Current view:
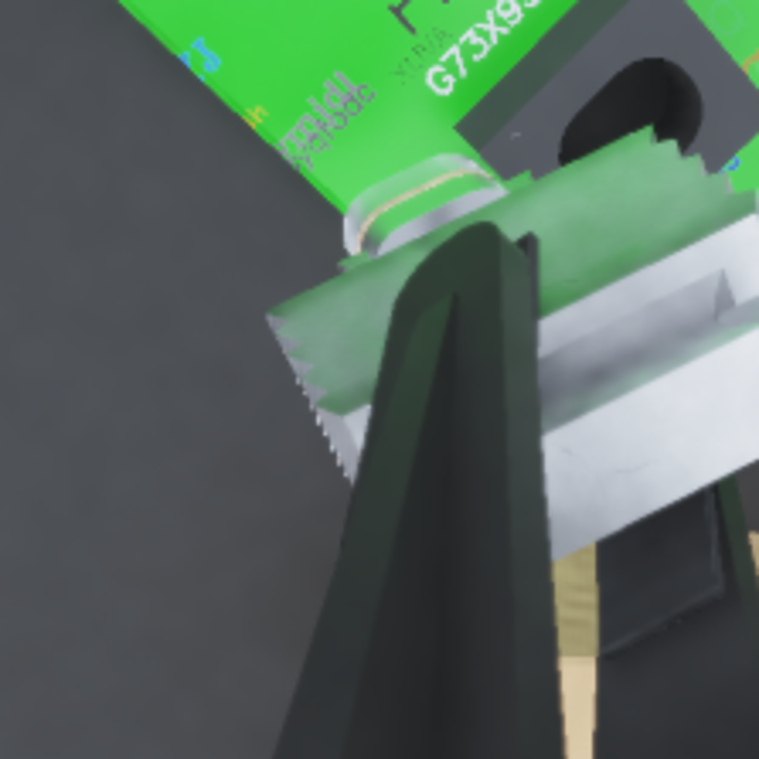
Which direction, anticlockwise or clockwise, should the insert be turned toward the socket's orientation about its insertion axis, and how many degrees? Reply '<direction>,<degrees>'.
anticlockwise,21.4
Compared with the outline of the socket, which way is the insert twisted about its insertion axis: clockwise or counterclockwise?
It's twisted clockwise.
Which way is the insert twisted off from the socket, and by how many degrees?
Clockwise, 21.4°
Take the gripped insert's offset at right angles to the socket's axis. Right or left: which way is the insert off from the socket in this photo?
It's off to the left.
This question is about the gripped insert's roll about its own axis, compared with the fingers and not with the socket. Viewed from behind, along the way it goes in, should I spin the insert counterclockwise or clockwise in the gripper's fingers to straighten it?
counterclockwise
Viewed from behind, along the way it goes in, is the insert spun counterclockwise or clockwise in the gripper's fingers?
clockwise
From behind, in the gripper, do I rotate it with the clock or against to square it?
against
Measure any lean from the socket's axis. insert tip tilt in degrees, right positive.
-2.3
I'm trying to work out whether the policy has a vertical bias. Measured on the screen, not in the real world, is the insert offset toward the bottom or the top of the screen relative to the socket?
Bottom
